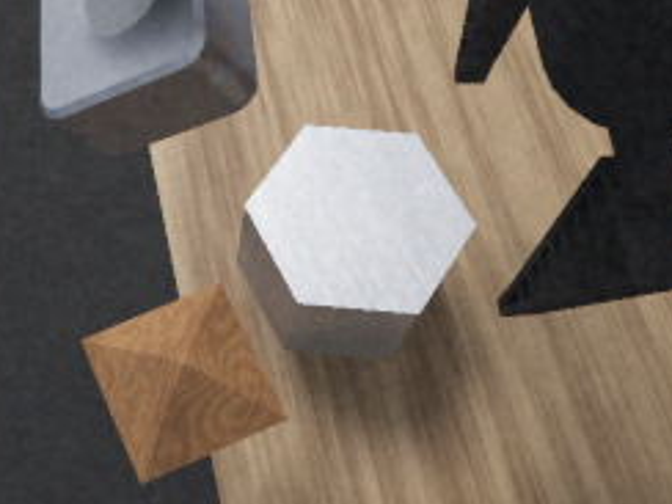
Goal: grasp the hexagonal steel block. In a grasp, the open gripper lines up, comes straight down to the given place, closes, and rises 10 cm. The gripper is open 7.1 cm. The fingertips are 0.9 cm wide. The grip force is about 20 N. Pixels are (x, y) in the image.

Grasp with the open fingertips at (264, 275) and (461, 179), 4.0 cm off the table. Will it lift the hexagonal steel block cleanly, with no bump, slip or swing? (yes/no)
yes
